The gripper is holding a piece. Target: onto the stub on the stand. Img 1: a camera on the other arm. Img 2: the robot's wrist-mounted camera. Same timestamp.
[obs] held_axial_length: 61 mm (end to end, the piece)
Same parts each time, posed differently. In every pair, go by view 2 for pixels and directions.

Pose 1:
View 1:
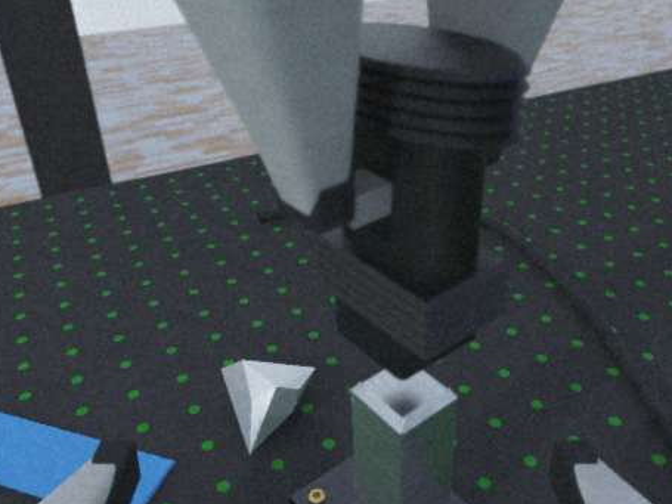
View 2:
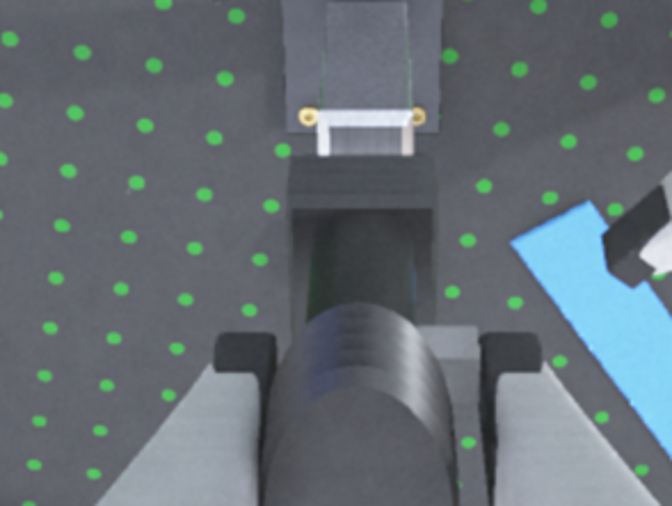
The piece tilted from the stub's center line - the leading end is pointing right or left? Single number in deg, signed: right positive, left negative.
0
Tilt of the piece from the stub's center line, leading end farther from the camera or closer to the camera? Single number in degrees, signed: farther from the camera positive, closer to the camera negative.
0
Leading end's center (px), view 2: (364, 206)

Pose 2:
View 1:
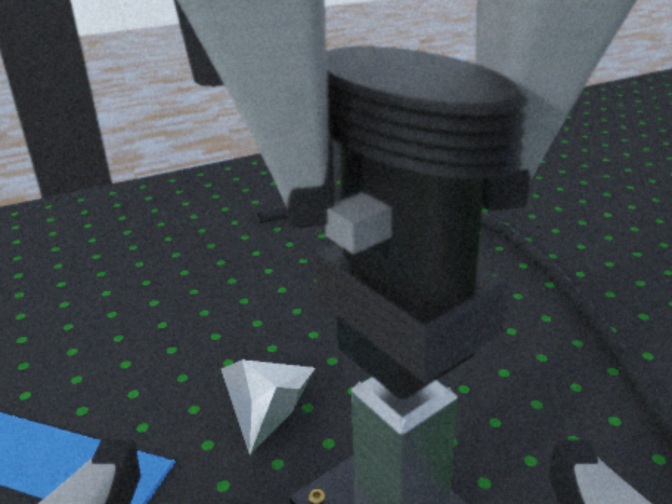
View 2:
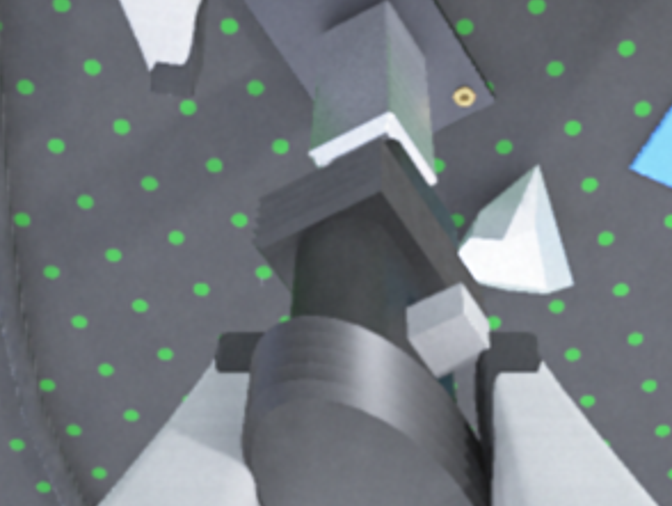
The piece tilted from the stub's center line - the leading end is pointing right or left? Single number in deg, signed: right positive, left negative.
0
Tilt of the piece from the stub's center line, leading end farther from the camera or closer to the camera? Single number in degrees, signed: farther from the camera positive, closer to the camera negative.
0
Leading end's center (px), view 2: (372, 208)
